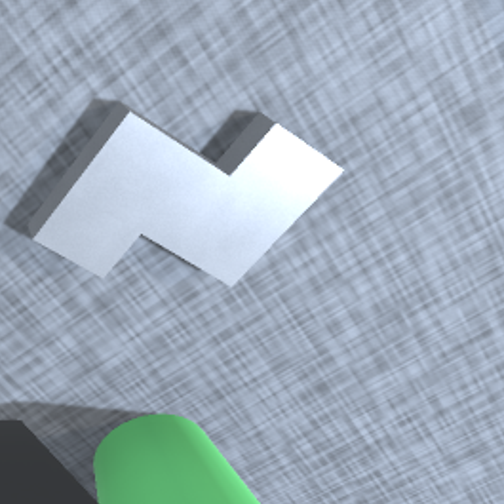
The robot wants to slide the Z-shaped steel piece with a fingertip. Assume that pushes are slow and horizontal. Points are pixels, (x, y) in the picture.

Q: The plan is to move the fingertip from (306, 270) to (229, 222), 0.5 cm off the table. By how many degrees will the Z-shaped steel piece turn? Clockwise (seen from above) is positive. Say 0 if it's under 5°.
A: 0
